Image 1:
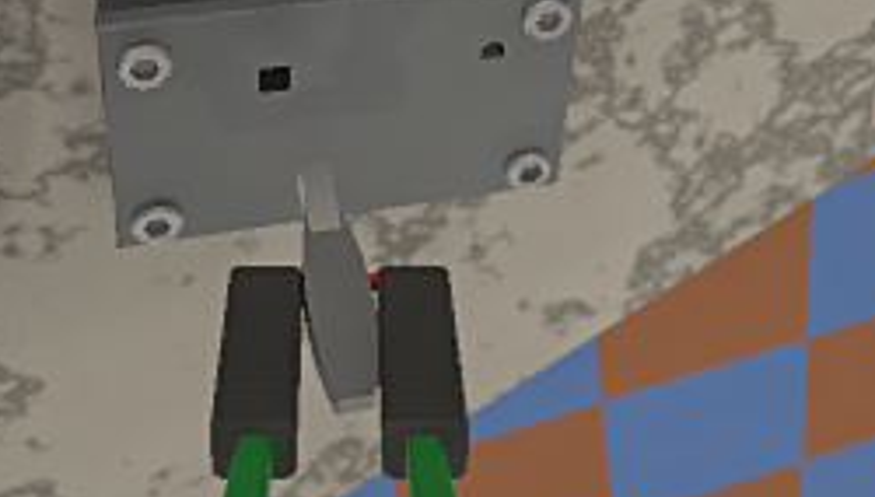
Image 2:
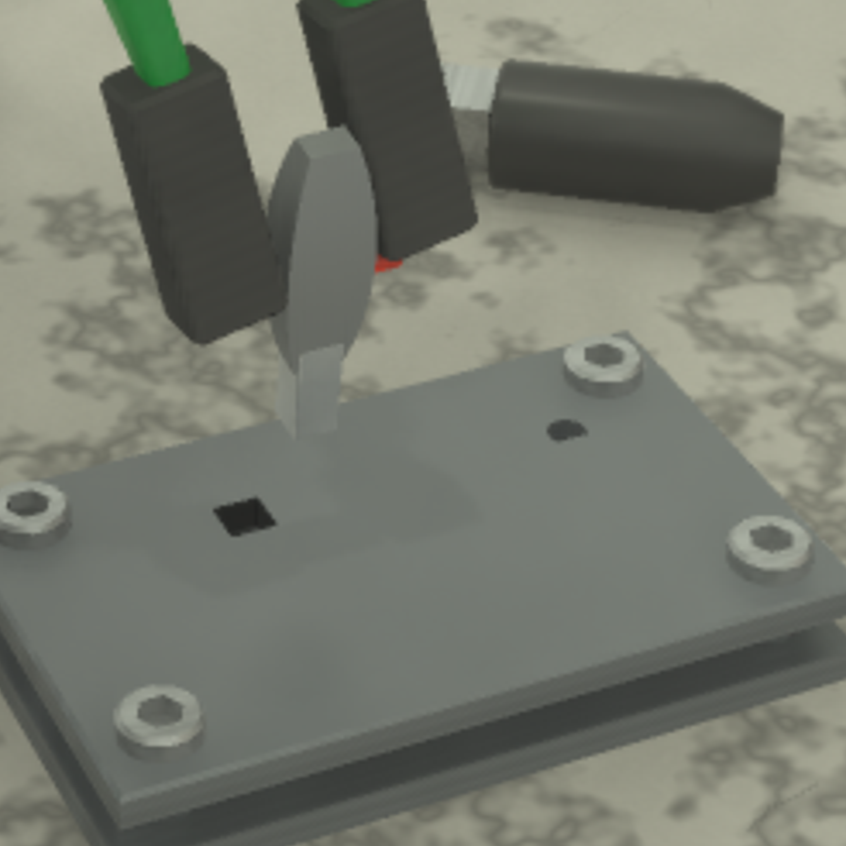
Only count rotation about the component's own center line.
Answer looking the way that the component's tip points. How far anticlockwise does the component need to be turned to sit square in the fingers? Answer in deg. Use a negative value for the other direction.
2.3
